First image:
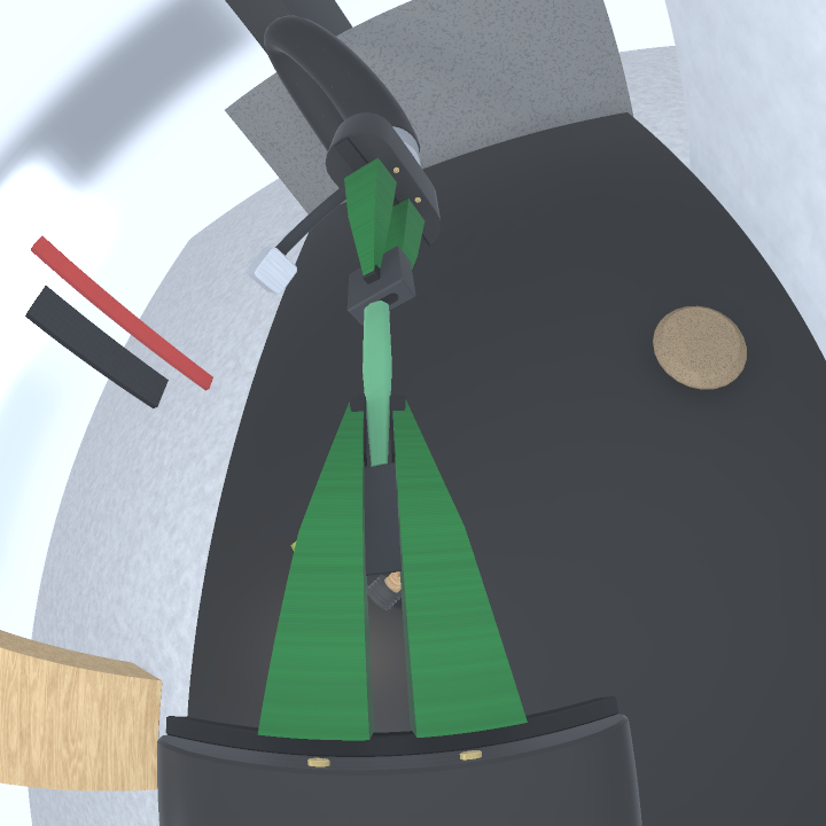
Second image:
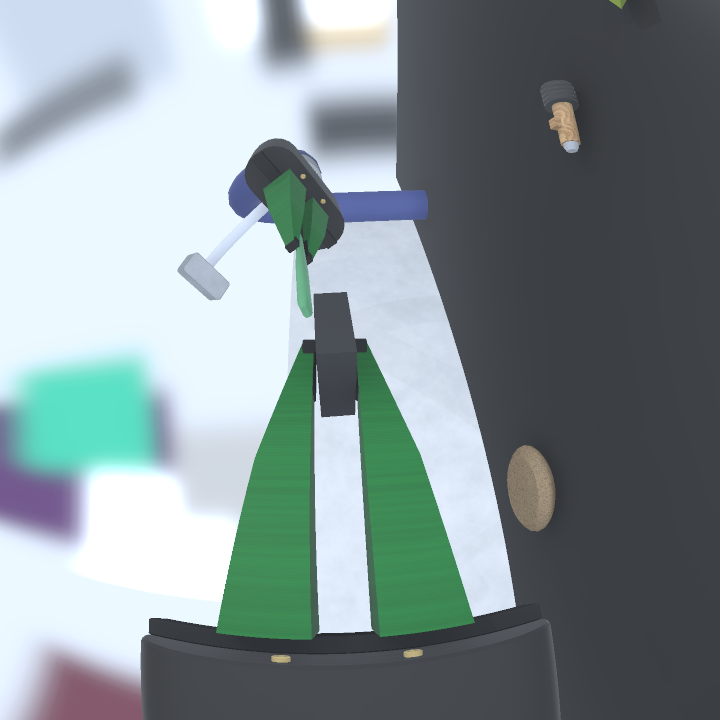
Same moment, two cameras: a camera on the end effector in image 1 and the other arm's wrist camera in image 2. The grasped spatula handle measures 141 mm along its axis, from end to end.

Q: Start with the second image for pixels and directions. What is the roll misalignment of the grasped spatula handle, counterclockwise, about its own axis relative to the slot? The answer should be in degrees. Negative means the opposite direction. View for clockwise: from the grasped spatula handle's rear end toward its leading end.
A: -17

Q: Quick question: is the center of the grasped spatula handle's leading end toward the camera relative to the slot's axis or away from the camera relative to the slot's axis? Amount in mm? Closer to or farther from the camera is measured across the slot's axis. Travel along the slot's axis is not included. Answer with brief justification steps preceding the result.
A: The second image: leading end at (305, 312), slot at (331, 331)
The first image: leading end at (376, 304), slot at (387, 300)
Let g be the gap along the axis, d the offset away from the second image's camera, and s the offset to the right in the second image
s ≈ -13.0 mm
In the second image it looks 11.7 mm out along the axis: 0.64 g - 0.77 d - 0.04 s = 11.7
In the first image it looks -6.0 mm across the axis (right is positive): 0.86 d + 0.51 s = -6.0
Solving: g = 18.4 mm, d = 0.7 mm
=> away, 0.7 mm

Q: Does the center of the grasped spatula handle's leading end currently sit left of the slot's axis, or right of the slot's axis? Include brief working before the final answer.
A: Leading end at (305, 312), slot at (331, 331)
Gap along the axis ≈ 18.2 mm
Pushed straight in, it lands at (305, 333)
Its miss has a component of 26.1 px left
Scale that way ≈ 2.0 px/mm
Offset = 26.1 / 2.0 = 13.0 mm
=> left

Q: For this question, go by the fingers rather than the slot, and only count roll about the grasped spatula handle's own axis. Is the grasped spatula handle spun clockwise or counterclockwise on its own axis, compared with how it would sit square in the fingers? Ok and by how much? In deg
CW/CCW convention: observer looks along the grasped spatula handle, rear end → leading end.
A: counterclockwise, 17°

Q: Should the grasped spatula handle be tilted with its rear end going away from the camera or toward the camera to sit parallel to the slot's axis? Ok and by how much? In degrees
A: toward, 1°

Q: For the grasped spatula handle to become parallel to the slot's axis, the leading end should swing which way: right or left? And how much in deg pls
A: left, 3°

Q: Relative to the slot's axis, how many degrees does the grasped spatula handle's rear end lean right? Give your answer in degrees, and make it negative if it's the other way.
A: -3
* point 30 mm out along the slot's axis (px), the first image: (389, 334)
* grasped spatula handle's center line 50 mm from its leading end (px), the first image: (377, 368)
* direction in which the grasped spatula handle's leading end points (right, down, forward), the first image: [-0.07, -0.76, 0.64]
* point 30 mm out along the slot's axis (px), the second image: (328, 297)
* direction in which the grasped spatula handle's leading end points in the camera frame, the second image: [0.17, 0.69, -0.71]
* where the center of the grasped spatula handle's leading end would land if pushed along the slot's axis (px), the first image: (375, 285)
